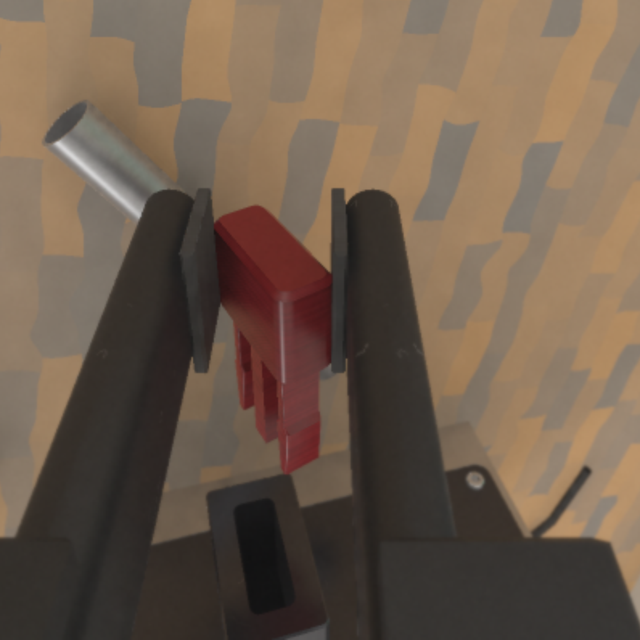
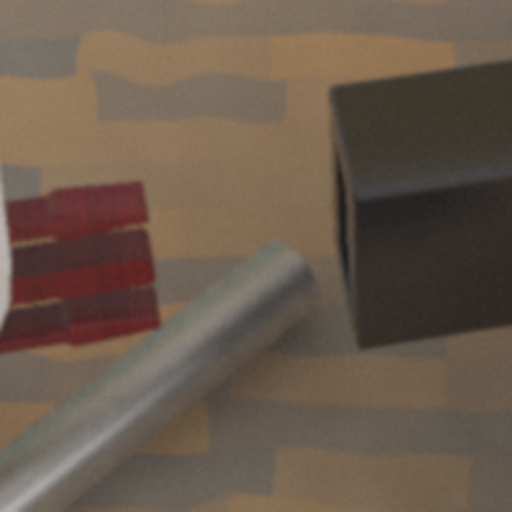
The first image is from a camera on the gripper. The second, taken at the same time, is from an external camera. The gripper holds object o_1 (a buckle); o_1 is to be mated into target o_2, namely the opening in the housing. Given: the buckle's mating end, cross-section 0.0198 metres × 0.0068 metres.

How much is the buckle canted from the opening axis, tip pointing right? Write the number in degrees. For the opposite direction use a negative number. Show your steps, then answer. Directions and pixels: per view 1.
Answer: Tip at x=277, y=429
30 mm back along its center line: x=272, y=303
If it were straight, that would be at x=272, y=303
The difference has a component of 0.0 px right
At about 6.28 px/mm, that's 0.0 / 6.28 = 0.0 mm
Its back end leans asin(0.0 / 30) = 0° that way
=> 0
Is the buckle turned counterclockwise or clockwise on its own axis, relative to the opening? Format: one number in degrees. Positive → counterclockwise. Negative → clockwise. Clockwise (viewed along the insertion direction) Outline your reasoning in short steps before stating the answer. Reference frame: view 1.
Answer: Across its tip, its midline runs from x=261, y=437 to x=294, y=421
Matched to the opening, that would run from x=259, y=433 to x=296, y=425
So it's rolled about 17° counterclockwise
=> +17
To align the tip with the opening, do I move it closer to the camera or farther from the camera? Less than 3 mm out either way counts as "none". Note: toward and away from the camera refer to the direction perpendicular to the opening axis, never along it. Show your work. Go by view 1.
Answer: View 1: tip at x=277, y=429, opening at x=262, y=552
View 2: tip at x=152, y=254, opening at x=342, y=219
Let g be the gap along the axis, d the offset away from view 1's camera, and s the offset to the right in view 1
s ≈ 4.0 mm
In view 1 it looks 19.0 mm out along the axis: 0.51 g + 0.86 d - 0.02 s = 19.0
In view 2 it looks 23.7 mm out along the axis: 1.0 g + 0.08 d + 0.04 s = 23.7
Solving: g = 22.8 mm, d = 8.6 mm
=> closer
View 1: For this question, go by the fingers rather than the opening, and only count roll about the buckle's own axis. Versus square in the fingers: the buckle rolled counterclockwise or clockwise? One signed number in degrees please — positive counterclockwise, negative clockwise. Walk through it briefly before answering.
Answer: Across its tip, its midline runs from x=261, y=437 to x=294, y=421
Square in the fingers, that would run from x=259, y=429 to x=296, y=429
So it's rolled about 32° counterclockwise
=> +32
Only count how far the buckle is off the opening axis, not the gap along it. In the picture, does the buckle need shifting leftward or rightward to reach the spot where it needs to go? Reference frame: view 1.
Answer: It needs shifting leftward.
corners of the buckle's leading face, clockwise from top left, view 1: x=239, y=403, x=271, y=388, x=319, y=457, x=285, y=475
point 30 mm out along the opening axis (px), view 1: x=255, y=445
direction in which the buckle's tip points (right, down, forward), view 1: [0.00, 0.87, 0.50]
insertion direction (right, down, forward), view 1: [0.00, 0.87, 0.50]
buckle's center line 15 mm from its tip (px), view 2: x=30, y=273
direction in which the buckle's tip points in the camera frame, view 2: [0.98, -0.13, 0.15]
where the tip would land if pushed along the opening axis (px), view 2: x=337, y=226
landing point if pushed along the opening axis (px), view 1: x=281, y=507
